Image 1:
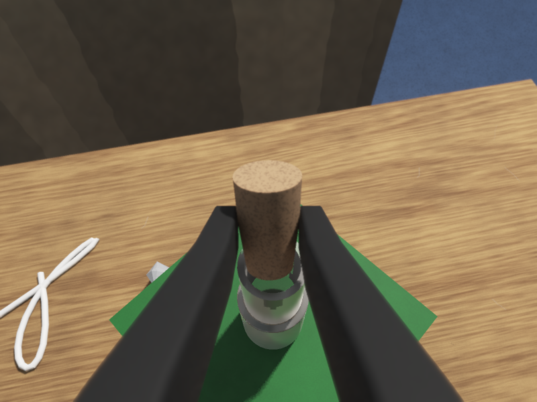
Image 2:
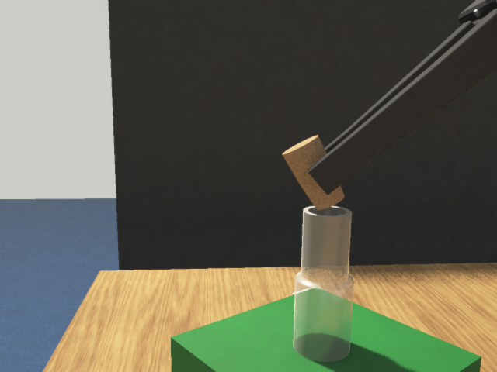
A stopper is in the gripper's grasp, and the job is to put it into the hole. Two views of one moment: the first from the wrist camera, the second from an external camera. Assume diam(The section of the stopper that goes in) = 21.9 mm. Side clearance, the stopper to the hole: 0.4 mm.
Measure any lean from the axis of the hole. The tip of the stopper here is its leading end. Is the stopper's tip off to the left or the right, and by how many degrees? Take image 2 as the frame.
The right, 29.1°
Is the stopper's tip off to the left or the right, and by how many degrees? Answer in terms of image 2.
The right, 29.1°
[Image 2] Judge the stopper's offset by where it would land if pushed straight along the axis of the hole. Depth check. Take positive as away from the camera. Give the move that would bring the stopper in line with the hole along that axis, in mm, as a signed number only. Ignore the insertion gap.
+1.0
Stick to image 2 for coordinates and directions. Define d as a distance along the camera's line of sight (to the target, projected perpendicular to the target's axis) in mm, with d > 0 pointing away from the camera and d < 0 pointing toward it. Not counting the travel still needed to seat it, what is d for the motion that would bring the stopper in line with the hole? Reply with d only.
1.0
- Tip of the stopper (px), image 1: (269, 264)
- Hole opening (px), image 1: (272, 265)
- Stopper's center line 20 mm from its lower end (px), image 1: (268, 221)
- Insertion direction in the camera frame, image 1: [0.01, 0.49, 0.87]
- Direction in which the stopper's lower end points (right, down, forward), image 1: [0.02, 0.85, 0.52]
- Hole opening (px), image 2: (327, 211)
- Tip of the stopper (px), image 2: (330, 202)
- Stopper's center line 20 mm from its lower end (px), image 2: (314, 172)
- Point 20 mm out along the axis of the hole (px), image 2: (328, 177)
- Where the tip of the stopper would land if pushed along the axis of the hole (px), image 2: (330, 211)
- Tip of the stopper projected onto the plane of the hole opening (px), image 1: (269, 269)
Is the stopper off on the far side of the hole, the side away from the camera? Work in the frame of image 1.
No
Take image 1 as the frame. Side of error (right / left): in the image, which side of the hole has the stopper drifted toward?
Left
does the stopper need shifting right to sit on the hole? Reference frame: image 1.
yes
